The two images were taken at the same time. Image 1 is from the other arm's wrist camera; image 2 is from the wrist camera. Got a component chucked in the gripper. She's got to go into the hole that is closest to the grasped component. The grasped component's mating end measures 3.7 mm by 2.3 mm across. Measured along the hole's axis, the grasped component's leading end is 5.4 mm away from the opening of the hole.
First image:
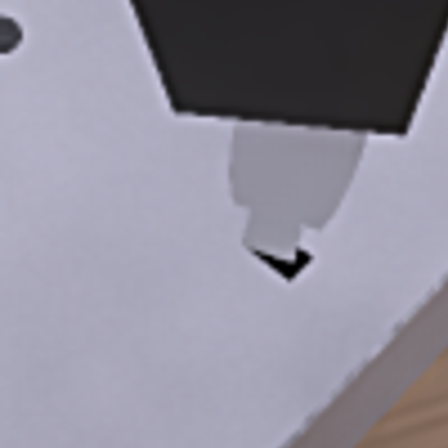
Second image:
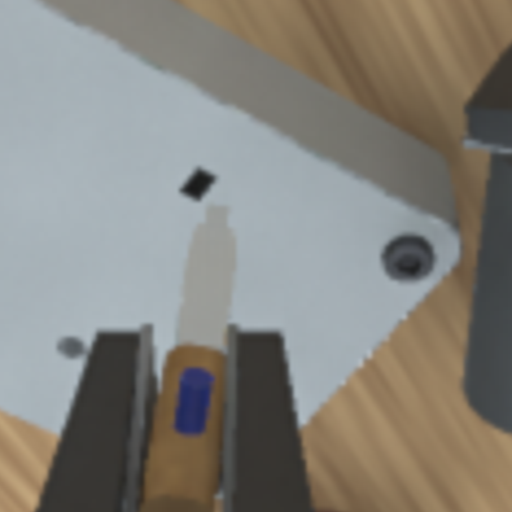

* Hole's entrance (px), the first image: (280, 253)
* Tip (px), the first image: (271, 241)
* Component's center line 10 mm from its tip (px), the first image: (292, 163)
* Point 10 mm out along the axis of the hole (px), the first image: (283, 183)
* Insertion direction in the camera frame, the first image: [0.04, 0.37, 0.93]
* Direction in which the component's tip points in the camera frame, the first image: [-0.08, 0.40, 0.91]
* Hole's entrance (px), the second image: (198, 184)
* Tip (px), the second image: (216, 219)
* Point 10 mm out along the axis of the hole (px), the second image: (195, 243)
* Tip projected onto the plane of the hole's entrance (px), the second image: (217, 188)
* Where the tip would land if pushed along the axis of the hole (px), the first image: (270, 277)
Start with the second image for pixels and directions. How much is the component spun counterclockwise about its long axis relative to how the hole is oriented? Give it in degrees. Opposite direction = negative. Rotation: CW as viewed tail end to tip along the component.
25.0
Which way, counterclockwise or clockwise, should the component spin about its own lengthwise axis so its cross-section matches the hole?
Clockwise
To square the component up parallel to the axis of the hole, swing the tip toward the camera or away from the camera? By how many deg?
6.5 deg toward
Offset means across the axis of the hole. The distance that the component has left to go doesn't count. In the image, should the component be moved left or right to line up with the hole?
Left
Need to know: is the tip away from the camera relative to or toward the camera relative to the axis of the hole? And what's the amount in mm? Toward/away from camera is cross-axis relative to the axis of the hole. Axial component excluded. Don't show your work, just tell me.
0.4 mm away
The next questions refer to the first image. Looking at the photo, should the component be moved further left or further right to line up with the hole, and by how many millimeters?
Further right, 0.7 mm
